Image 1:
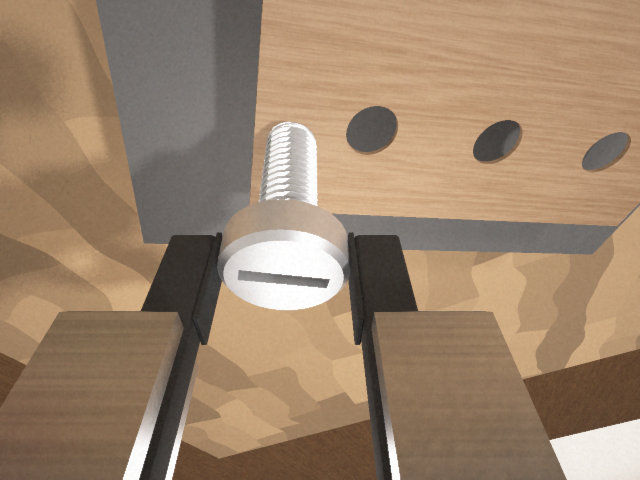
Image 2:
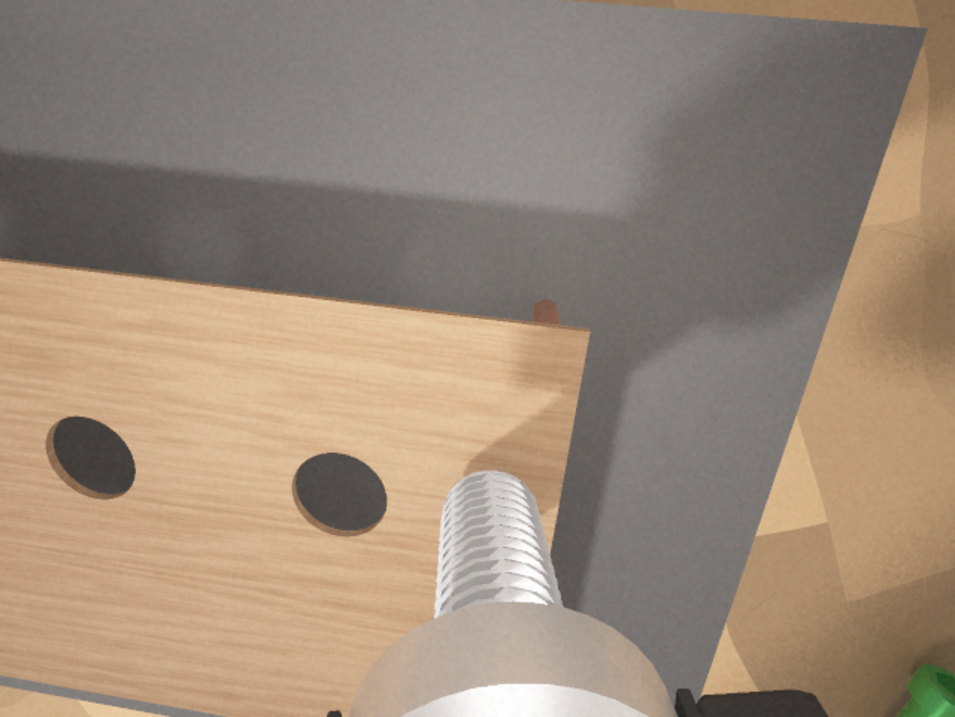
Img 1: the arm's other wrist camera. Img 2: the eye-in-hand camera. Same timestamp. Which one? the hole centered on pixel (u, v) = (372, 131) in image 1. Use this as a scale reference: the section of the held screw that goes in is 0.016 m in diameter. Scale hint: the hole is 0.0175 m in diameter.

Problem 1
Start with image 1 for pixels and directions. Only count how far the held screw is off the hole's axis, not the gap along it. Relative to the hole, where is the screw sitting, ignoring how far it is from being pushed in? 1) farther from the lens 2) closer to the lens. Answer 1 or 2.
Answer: 2
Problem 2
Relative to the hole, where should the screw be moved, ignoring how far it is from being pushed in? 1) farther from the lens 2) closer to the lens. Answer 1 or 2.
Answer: 1
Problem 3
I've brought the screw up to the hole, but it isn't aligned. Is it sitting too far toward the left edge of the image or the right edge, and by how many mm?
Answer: The left edge, 25.6 mm
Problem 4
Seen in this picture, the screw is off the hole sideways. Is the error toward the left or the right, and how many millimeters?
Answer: Toward the left, 25.6 mm
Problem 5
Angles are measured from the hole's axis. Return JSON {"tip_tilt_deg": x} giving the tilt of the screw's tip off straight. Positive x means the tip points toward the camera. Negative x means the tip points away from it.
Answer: {"tip_tilt_deg": 2}
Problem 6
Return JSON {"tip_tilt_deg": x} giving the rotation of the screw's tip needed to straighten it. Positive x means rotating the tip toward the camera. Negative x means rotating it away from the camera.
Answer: {"tip_tilt_deg": -2}
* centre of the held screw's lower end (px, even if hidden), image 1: [291, 142]
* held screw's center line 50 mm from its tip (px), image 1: [284, 270]
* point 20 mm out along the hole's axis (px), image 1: [388, 165]
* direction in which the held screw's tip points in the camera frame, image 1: [0.00, -0.77, 0.64]
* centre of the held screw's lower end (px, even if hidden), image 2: [489, 511]
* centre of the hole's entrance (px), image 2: [339, 495]
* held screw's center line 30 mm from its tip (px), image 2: [501, 645]
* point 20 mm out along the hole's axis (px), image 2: [294, 573]
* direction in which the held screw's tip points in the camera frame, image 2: [0.00, -0.27, 0.96]
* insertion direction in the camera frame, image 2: [0.12, -0.36, 0.93]
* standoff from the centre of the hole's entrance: 4.0 mm
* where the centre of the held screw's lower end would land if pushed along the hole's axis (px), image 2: [491, 497]
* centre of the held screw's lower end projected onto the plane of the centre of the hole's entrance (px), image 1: [290, 136]
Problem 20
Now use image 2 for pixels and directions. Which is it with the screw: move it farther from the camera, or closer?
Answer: Move it farther from the camera, 10.2 mm.
